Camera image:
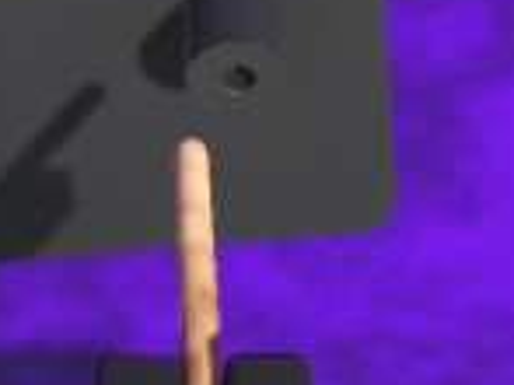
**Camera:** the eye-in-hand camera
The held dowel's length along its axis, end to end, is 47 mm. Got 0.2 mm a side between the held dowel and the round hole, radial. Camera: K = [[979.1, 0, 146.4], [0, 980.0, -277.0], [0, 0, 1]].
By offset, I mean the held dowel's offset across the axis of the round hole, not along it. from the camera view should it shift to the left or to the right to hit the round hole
to the right

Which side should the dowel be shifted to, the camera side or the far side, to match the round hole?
The far side, 2.0 mm.

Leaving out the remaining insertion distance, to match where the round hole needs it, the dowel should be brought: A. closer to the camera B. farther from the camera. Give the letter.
B

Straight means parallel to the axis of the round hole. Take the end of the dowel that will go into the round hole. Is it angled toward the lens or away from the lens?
Toward the lens

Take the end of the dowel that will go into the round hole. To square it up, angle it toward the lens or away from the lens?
Away from the lens
